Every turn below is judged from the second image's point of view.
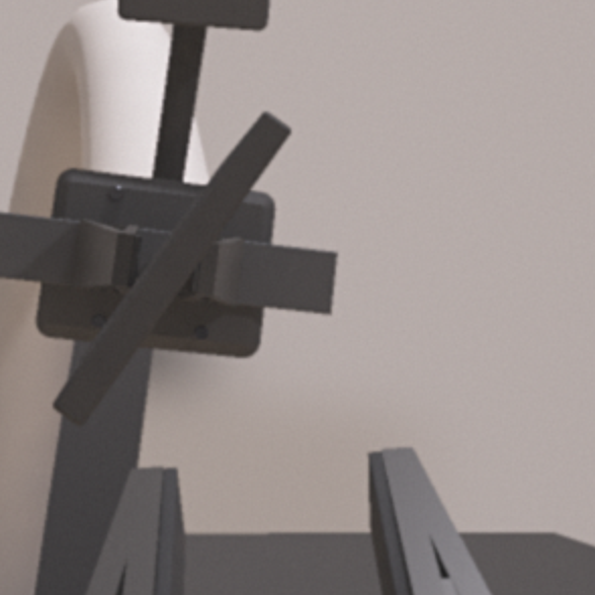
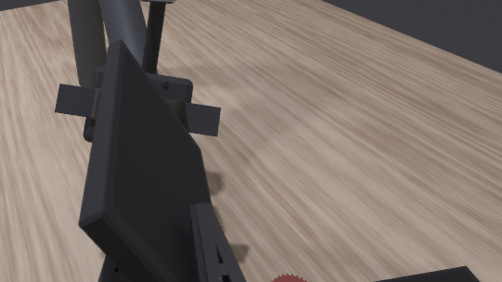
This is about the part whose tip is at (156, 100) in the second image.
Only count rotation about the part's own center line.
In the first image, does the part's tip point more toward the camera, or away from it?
toward
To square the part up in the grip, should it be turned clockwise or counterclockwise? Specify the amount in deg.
clockwise, 29°
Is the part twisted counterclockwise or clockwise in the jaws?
counterclockwise
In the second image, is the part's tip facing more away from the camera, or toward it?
away
